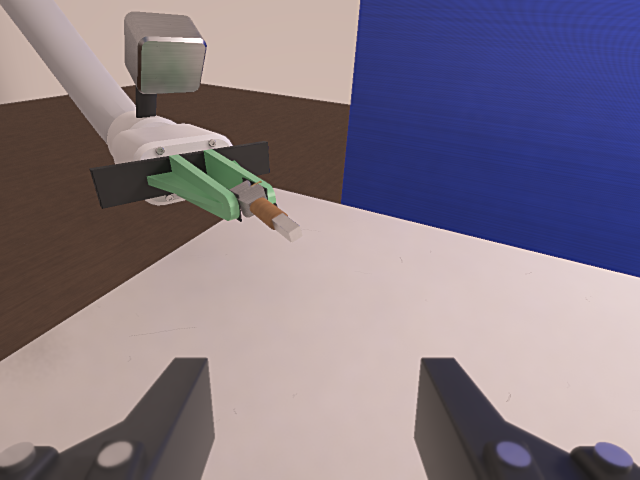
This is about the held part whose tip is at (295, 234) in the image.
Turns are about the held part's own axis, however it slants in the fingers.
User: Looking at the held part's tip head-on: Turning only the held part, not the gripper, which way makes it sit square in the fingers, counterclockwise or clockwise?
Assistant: clockwise
